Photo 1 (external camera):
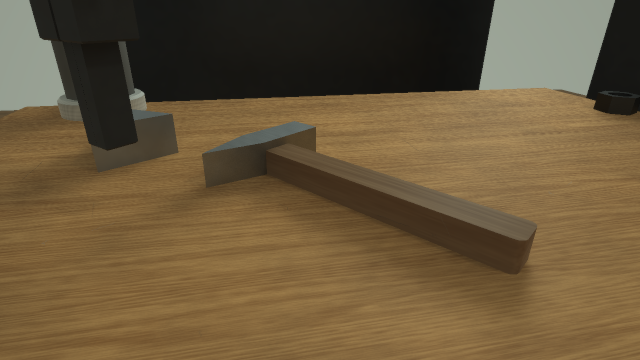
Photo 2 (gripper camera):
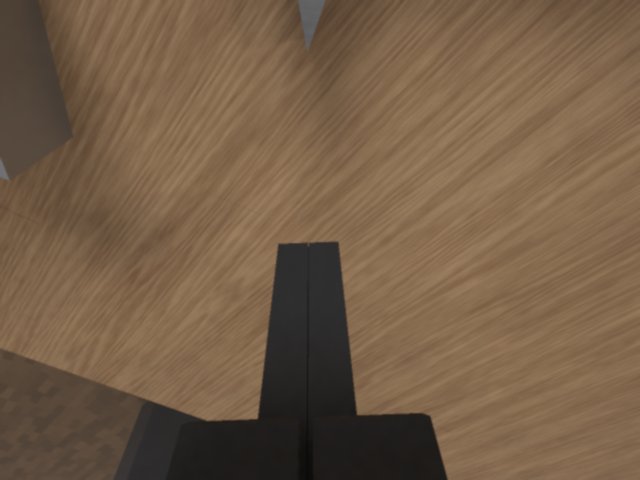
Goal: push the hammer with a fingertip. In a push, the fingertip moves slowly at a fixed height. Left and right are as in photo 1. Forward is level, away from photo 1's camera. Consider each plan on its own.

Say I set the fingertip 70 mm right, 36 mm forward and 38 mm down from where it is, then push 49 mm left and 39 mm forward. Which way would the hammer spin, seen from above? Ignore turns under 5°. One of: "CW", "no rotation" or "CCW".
CW

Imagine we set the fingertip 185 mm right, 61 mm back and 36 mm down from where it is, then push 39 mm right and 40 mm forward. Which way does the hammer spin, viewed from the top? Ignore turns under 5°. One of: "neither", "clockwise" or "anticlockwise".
anticlockwise

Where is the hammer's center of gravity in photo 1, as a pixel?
(278, 153)

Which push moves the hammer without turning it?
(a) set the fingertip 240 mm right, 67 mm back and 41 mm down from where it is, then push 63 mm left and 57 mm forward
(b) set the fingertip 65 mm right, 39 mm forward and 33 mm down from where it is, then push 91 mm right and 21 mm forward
(a)
